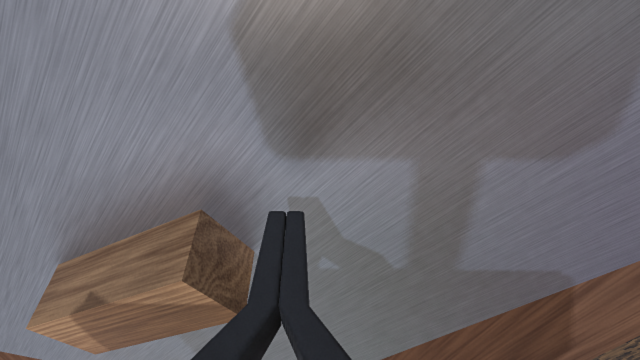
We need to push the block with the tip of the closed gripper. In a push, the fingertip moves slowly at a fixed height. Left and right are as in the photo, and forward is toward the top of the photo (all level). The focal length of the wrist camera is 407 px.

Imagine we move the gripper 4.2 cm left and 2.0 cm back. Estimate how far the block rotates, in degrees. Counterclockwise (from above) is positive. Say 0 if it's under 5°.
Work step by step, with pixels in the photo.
The push goes from [287, 225] to [144, 265].
In the photo, it goes mostly left.
The center of mass is at [142, 289]. Projected to the push's height, it's at [141, 294].
The push's line passes above the center of mass.
Pushing left, above the center of mass, turns it counterclockwise.
Answer: 13

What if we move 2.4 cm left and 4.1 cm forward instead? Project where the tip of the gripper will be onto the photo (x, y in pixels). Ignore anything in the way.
[133, 85]

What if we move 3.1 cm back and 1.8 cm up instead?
[288, 344]
